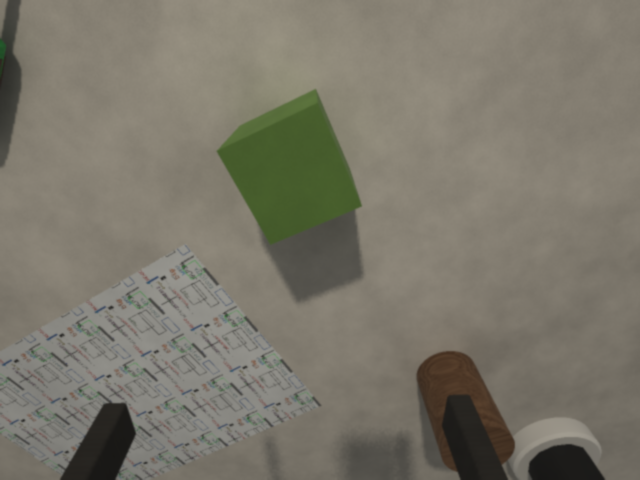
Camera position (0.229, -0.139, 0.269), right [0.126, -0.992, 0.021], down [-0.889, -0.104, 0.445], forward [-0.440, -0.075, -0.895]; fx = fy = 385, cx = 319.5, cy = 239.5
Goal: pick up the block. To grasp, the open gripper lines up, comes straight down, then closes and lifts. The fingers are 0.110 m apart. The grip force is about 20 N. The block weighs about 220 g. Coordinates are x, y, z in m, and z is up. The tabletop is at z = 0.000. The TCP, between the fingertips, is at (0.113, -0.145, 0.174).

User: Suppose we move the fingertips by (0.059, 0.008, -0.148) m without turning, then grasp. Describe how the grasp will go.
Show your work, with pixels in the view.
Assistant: Open fingertips: (208, 149) and (383, 147)
Their height above the table: 0.027 m
Way in: clear.
The fingers overlap it by 0.046 m from their tips.
Width at the pads: 0.066 m
Once gripped, the pads press on it about 20° from head-on.
Weight: about 220 g
Center of mass: (294, 161), 0.006 m horizontally from the middle of where it's gripped
The pads can hold that.
Answer: It's held firmly, and lifts cleanly.
